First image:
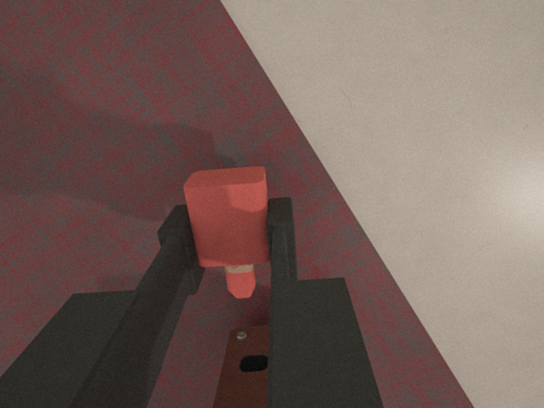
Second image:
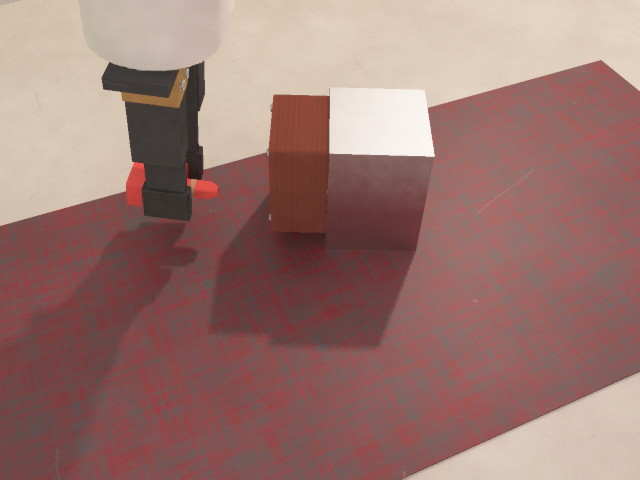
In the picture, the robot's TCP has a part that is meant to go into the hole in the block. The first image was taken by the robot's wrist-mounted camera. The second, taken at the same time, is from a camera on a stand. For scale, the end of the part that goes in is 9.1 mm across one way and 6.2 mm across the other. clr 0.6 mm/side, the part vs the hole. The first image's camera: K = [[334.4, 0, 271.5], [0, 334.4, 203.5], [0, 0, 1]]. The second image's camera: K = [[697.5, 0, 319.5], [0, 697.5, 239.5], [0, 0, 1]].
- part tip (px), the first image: (243, 294)
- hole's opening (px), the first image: (254, 362)
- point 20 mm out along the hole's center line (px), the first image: (244, 316)
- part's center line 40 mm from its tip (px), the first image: (227, 184)
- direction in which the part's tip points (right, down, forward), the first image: [0.08, 0.91, 0.40]
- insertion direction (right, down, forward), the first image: [0.15, 0.94, 0.32]
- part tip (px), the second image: (217, 191)
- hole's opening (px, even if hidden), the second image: (271, 189)
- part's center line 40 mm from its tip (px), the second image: (137, 181)
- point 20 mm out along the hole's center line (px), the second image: (231, 188)
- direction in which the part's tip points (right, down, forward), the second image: [0.99, 0.13, 0.03]
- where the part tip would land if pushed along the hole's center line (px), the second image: (271, 192)
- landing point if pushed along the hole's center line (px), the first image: (255, 357)
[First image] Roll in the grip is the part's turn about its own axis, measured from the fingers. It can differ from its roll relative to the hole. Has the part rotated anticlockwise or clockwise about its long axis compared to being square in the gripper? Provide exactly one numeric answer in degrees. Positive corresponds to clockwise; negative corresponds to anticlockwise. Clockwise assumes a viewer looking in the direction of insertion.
0
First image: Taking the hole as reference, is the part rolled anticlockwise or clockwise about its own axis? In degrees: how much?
anticlockwise, 1°
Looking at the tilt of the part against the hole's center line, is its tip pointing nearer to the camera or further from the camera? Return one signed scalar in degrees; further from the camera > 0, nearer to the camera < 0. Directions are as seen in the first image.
5
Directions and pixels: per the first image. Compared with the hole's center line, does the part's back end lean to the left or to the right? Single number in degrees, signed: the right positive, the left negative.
3
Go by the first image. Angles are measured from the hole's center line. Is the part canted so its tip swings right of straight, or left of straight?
Left
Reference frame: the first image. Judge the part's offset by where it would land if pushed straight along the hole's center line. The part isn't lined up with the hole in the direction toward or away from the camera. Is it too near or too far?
Too far
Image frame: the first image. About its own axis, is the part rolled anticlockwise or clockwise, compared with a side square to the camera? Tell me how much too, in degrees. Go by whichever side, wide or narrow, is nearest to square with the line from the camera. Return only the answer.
clockwise, 11°
